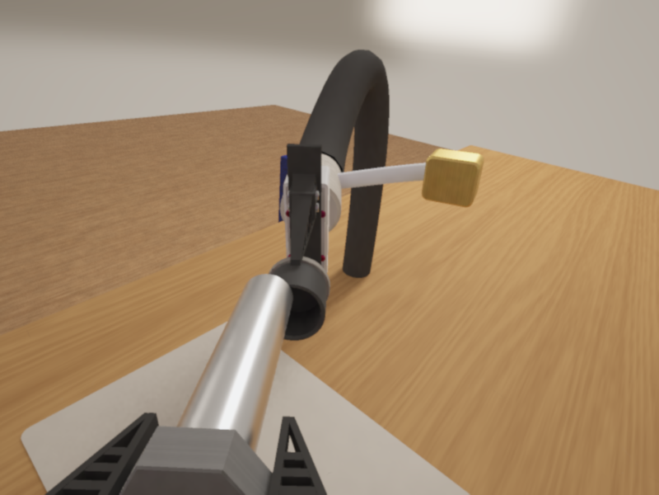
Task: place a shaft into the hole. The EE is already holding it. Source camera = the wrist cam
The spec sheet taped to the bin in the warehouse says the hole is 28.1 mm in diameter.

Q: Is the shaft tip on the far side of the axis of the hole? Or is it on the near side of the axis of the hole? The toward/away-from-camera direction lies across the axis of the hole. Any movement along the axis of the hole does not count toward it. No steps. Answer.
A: Near side
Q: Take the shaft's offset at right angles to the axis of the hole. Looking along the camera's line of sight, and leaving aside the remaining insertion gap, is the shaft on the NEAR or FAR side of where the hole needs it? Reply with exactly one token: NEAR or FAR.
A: NEAR
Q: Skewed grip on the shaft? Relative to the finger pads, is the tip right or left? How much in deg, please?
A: Right, 1°
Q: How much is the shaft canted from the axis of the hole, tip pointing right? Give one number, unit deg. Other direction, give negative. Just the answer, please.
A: +1
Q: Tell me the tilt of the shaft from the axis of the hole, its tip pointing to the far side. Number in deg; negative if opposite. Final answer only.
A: 0
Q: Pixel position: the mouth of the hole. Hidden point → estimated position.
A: [292, 313]
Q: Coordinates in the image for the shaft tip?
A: [267, 296]
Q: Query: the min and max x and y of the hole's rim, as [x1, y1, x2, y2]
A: [263, 288, 320, 337]
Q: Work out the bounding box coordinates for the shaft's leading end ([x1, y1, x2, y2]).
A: [243, 274, 292, 317]
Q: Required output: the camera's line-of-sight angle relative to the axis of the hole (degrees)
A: 34°
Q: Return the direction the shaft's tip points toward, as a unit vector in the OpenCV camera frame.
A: [0.04, -0.40, 0.92]
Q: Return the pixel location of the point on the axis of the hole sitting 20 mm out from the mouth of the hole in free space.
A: [287, 338]
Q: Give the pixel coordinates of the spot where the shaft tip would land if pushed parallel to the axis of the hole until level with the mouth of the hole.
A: [268, 296]
